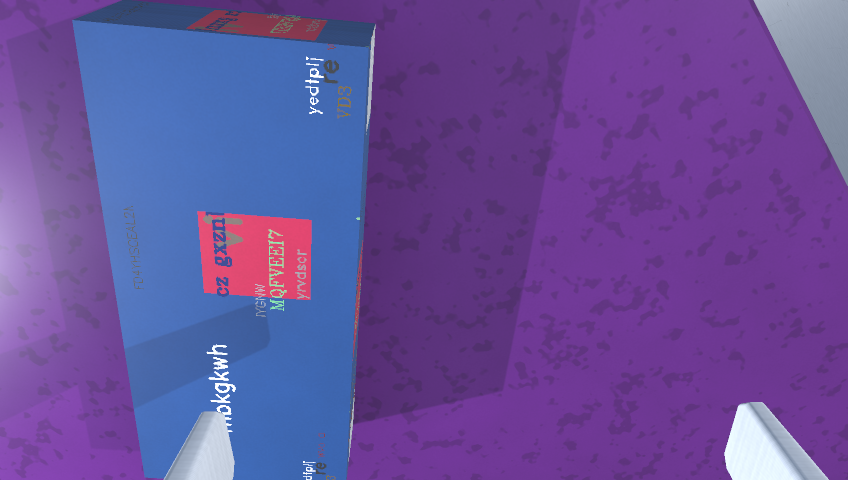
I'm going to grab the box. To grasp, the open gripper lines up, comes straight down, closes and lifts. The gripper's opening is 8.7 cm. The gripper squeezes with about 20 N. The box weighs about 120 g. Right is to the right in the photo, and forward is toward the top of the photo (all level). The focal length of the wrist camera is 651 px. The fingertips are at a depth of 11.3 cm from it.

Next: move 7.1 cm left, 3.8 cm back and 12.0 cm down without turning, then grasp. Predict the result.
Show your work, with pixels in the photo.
Open fingertips: [129, 269] and [370, 265]
Their height above the table: 1.3 cm
Way in: clear.
The fingers overlap it by 2.2 cm from their tips.
Width at the pads: 8.0 cm
Once gripped, the pads press on it about 5° from head-on.
Weight: about 120 g
Center of mass: [248, 273], 0.0 cm horizontally from the middle of where it's gripped
The pads can hold that.
Answer: It's held firmly, and lifts cleanly.

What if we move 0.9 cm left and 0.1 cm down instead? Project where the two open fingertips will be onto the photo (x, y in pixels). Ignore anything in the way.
[181, 434] and [679, 425]
